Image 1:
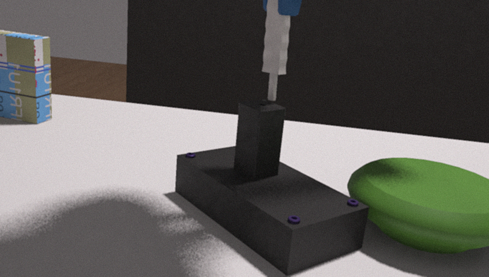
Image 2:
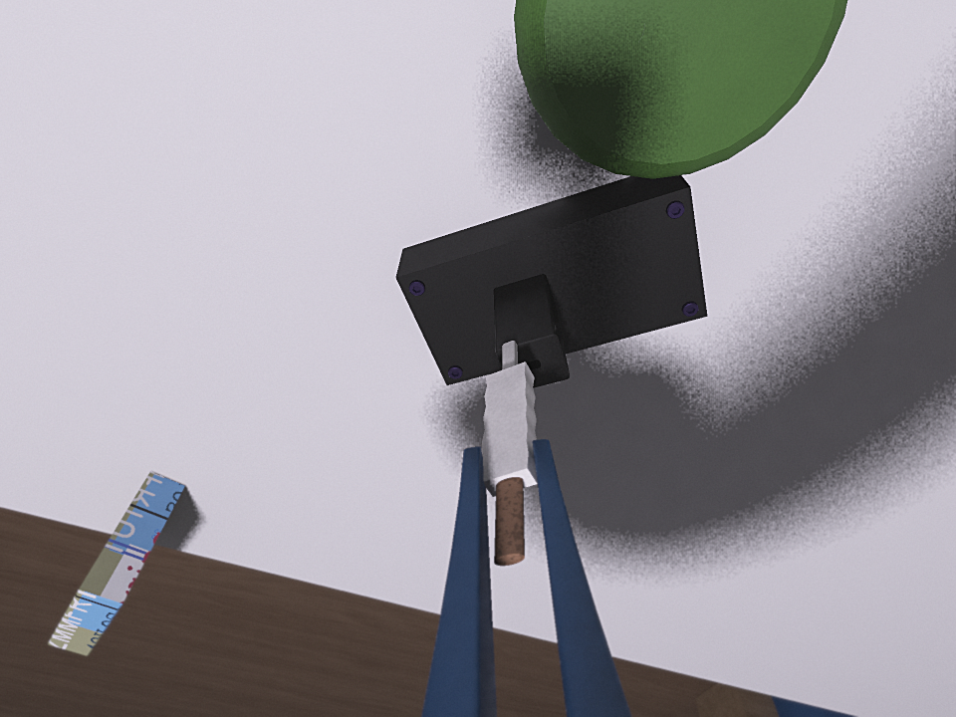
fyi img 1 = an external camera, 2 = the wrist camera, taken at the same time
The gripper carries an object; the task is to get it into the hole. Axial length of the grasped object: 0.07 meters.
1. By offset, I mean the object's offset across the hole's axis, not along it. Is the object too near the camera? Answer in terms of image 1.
No

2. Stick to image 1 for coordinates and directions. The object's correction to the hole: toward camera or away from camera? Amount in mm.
Toward camera, 9.4 mm.

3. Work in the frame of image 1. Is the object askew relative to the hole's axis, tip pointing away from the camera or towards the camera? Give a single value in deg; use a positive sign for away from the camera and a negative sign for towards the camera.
-2

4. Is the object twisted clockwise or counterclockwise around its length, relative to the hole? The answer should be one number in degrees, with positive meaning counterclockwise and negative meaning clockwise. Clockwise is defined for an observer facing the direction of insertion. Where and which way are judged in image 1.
8

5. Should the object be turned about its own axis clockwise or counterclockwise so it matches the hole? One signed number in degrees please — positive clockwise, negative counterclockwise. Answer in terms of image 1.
8

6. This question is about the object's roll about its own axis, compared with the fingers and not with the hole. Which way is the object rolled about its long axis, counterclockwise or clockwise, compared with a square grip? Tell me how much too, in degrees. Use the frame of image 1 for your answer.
Counterclockwise, 19 degrees

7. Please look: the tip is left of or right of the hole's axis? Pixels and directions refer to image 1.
Right

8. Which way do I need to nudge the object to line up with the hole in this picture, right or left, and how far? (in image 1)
Left, 4.4 mm

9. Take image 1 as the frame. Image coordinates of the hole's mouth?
[262, 104]

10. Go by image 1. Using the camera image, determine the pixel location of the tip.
[271, 99]

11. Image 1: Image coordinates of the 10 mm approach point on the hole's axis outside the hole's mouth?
[264, 85]

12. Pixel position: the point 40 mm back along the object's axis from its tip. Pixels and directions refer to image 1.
[277, 21]

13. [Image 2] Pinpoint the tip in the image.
[510, 345]

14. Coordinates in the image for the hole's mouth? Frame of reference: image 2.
[533, 365]

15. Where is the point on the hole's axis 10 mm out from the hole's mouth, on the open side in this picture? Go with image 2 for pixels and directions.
[535, 386]

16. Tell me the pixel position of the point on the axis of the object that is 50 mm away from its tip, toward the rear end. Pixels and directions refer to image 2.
[509, 479]

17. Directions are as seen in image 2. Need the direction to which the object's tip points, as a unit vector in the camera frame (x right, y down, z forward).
[0.04, -0.60, 0.80]

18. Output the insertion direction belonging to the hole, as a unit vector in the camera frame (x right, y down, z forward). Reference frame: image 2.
[0.00, -0.59, 0.81]

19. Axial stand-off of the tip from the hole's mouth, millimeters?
0.8 mm

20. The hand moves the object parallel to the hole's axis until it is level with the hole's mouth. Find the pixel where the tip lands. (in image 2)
[509, 343]

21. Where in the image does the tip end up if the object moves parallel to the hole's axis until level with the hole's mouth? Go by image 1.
[271, 101]
